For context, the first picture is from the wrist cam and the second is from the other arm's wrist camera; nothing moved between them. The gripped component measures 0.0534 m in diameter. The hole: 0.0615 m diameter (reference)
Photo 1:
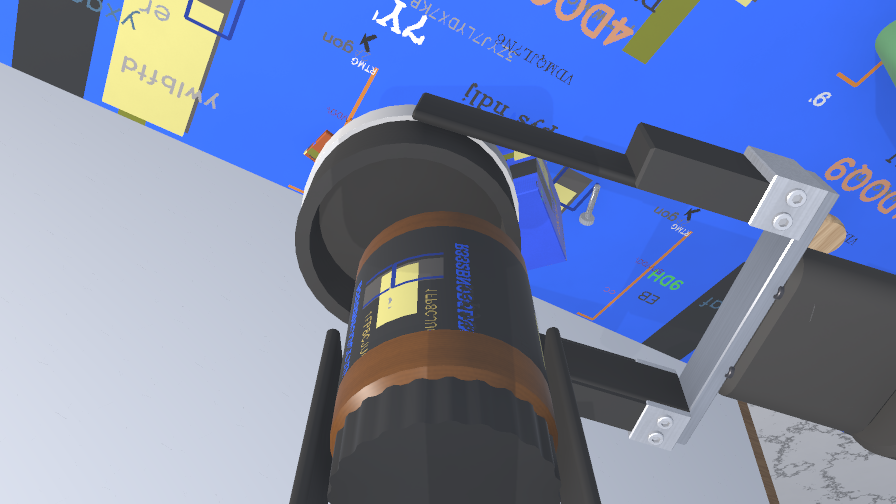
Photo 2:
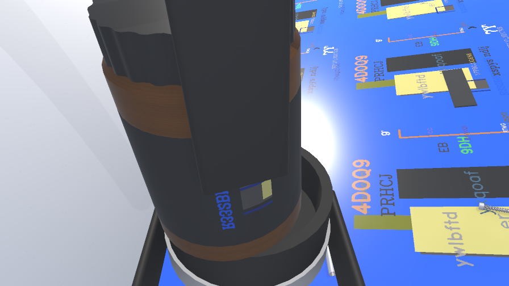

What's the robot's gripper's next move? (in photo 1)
Swing the gripped component's rear end 5 degrees toward the viewer, pivoting on its leading end. Move the gripped component 10.9 mm to the left and 8.9 mm toward the viewer. Then slide it straight in.
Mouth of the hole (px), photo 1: (408, 250)
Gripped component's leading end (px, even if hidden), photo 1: (442, 280)
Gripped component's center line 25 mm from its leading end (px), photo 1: (442, 333)
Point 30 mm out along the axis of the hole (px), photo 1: (404, 304)
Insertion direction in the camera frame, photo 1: [-0.01, -0.49, 0.87]
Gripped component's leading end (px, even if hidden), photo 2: (231, 202)
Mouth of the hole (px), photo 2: (247, 184)
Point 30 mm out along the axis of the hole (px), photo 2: (246, 125)
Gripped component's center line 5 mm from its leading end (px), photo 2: (229, 193)
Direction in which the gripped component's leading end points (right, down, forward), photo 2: [0.08, 0.76, 0.64]
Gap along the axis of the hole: 2.9 mm
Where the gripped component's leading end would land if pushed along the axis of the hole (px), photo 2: (231, 207)
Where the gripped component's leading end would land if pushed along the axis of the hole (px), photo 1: (442, 275)
